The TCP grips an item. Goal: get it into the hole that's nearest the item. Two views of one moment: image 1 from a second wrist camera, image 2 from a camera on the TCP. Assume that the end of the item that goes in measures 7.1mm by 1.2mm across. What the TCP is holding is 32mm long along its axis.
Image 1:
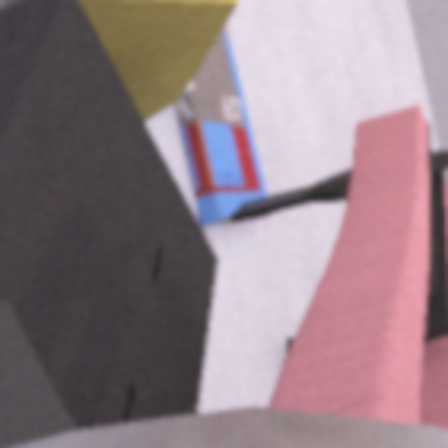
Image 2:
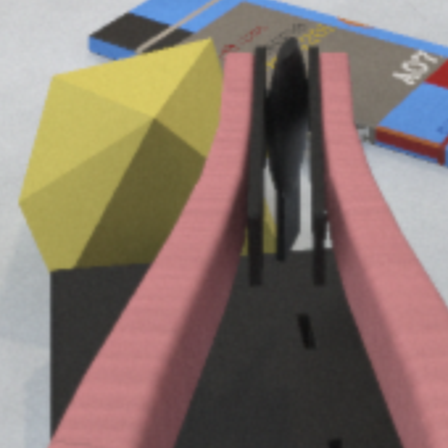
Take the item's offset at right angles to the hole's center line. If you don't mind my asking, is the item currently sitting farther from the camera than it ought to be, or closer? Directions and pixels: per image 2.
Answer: farther
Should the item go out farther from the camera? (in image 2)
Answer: No
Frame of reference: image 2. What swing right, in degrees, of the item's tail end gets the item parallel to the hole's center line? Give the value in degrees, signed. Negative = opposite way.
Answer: 0
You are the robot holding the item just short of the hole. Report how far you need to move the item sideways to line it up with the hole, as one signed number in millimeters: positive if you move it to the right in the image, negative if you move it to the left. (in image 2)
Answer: +2 mm
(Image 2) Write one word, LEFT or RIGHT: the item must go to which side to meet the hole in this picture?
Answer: RIGHT
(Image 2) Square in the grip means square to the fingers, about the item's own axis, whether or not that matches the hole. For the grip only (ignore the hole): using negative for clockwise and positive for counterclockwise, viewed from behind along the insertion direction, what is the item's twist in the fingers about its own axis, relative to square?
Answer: -18°
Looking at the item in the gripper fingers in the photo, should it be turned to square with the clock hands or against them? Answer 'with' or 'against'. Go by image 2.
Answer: against
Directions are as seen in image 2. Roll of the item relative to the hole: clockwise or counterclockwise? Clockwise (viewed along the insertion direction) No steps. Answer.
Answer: clockwise
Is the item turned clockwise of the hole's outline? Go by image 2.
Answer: Yes.
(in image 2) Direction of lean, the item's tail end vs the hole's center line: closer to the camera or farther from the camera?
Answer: closer
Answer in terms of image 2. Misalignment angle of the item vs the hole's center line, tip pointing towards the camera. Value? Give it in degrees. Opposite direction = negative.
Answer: -3
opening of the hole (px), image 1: (158, 264)
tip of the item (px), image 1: (237, 212)
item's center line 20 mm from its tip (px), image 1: (373, 178)
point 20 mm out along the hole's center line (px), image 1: (294, 224)
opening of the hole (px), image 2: (306, 330)
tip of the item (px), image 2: (288, 246)
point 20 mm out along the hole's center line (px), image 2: (306, 214)
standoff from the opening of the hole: 12 mm
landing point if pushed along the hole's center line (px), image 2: (289, 314)
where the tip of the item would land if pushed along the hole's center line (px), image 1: (157, 236)
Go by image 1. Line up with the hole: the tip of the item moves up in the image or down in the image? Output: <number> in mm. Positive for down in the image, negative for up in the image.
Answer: 4
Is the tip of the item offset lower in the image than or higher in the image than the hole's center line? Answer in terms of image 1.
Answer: higher
